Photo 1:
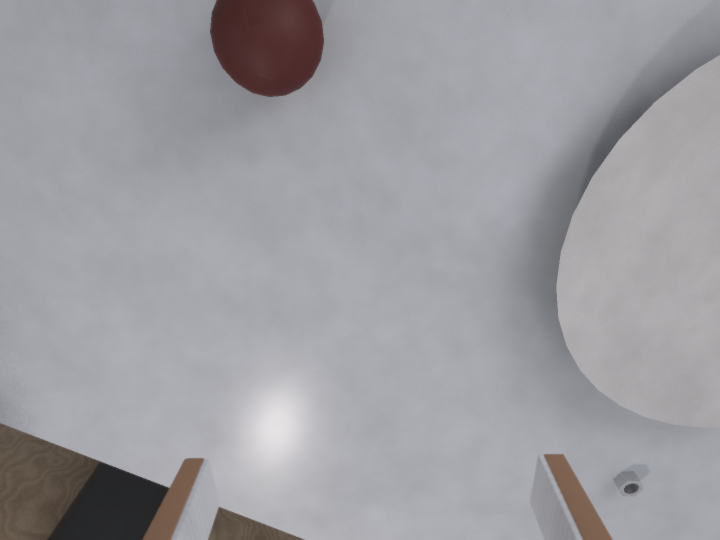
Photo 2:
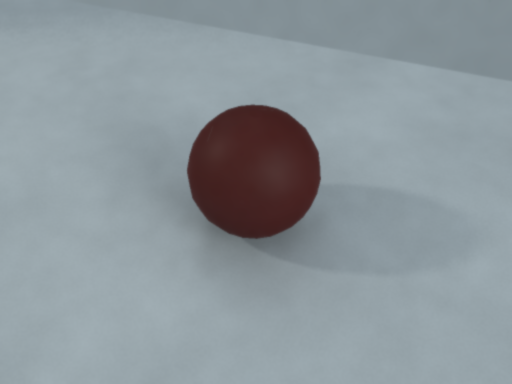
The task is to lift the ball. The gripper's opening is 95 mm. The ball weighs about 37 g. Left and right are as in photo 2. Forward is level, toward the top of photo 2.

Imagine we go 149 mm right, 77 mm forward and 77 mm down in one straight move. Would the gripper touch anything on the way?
No.
